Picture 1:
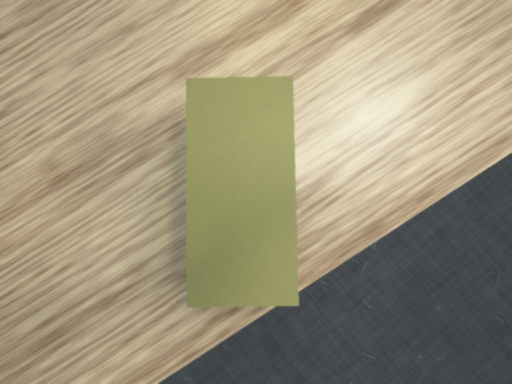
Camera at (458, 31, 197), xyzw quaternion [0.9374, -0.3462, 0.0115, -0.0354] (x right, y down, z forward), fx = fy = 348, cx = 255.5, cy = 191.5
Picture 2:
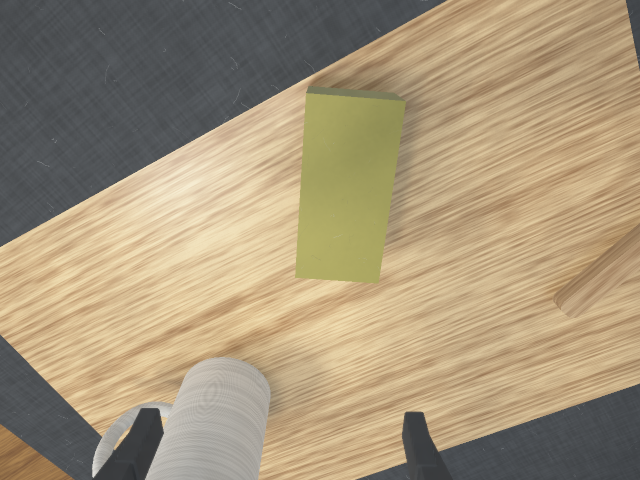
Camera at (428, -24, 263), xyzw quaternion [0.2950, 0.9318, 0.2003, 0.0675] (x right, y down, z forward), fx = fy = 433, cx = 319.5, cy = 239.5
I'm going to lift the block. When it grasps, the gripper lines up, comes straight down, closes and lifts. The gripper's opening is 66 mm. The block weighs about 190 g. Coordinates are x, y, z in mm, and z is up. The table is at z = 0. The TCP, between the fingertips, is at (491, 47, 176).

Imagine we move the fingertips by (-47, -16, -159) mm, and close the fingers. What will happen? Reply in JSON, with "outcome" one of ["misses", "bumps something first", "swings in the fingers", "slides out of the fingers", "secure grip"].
{"outcome": "secure grip"}

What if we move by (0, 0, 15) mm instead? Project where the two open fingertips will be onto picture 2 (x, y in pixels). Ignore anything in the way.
(142, 467) and (412, 471)
